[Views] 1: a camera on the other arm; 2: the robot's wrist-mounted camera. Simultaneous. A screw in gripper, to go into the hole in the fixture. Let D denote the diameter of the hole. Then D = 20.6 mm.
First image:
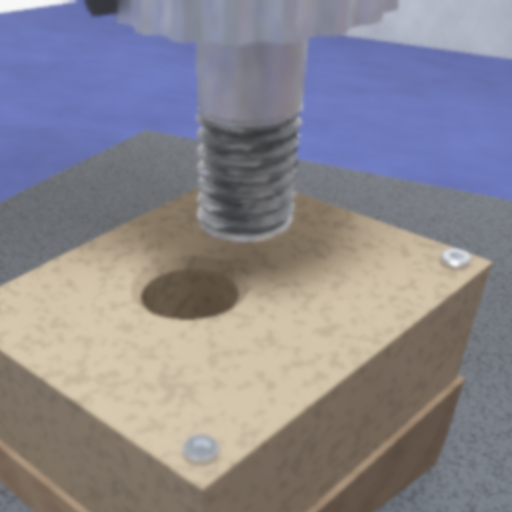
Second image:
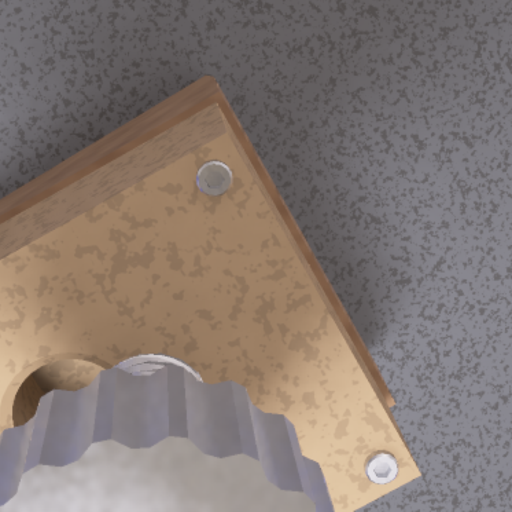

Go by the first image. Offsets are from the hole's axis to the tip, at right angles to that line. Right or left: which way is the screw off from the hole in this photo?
It's off to the right.
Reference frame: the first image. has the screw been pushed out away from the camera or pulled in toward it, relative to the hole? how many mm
pushed out away from the camera, 10.3 mm
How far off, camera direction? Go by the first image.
10.3 mm too far from the camera.
